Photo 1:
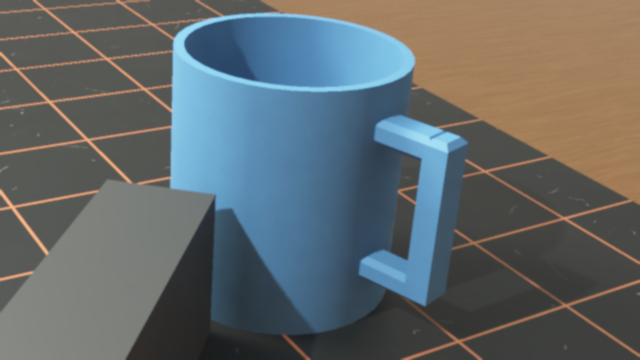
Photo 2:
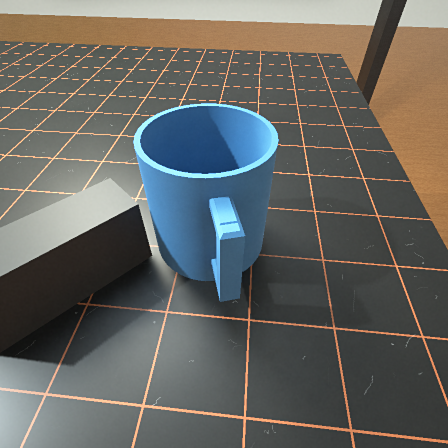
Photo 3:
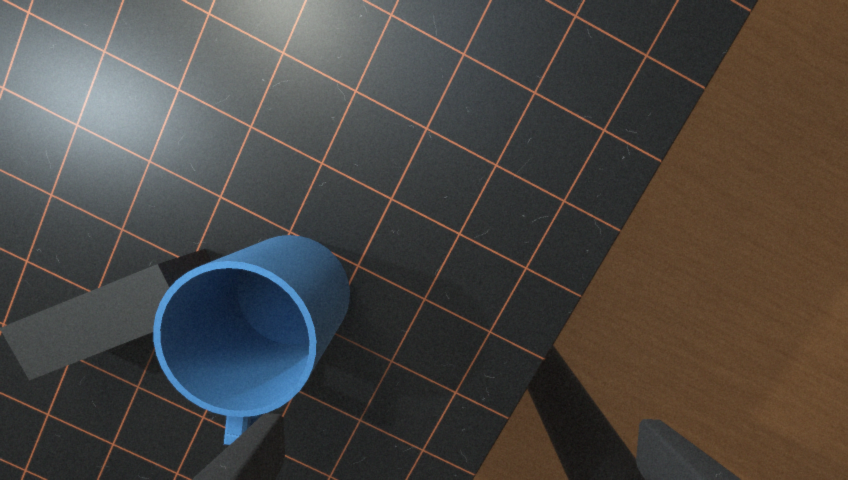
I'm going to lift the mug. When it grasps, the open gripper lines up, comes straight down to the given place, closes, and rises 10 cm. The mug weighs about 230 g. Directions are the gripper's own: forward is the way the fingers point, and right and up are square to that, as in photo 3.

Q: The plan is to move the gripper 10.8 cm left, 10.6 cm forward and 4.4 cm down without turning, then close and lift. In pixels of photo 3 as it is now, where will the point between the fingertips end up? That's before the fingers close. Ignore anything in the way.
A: [259, 391]

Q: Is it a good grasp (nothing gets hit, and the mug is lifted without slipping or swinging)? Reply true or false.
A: true
